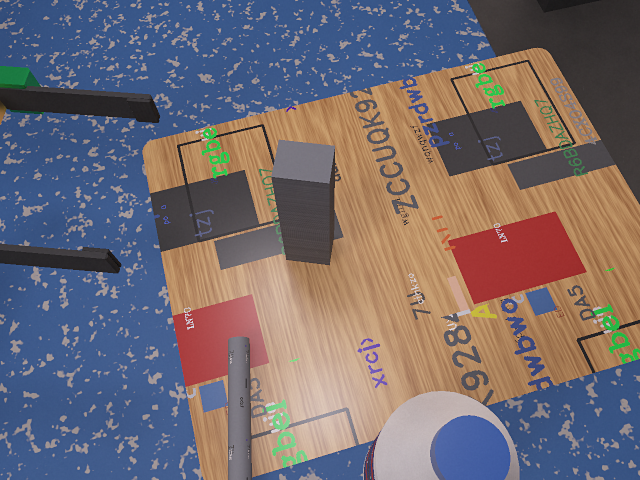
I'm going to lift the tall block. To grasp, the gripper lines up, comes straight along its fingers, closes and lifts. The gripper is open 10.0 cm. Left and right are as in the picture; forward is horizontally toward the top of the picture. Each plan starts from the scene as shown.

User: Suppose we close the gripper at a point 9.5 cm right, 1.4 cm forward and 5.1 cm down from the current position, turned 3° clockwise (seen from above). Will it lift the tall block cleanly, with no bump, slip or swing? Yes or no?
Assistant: Yes

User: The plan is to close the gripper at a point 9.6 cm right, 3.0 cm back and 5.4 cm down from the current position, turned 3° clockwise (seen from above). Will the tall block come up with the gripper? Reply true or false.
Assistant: false

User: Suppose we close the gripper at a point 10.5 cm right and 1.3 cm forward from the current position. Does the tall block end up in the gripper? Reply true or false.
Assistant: true

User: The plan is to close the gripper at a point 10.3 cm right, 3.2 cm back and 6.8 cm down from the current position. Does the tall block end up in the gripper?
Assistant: No.

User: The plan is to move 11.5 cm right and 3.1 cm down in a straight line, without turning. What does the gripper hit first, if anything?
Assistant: Nothing

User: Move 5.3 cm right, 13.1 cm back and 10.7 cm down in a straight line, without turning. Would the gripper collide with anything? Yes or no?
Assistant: Yes

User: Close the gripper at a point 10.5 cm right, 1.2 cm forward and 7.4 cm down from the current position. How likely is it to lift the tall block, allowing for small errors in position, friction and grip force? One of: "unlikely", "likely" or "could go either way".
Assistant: likely

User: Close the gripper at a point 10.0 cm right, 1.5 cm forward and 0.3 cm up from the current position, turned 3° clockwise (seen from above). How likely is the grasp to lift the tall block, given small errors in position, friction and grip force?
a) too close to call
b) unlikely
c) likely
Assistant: c

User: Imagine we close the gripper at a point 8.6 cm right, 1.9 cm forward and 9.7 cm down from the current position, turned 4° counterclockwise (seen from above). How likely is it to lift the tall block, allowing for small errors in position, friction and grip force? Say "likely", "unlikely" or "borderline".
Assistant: borderline

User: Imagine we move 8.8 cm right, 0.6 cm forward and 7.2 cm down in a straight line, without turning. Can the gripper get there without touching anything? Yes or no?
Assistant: Yes
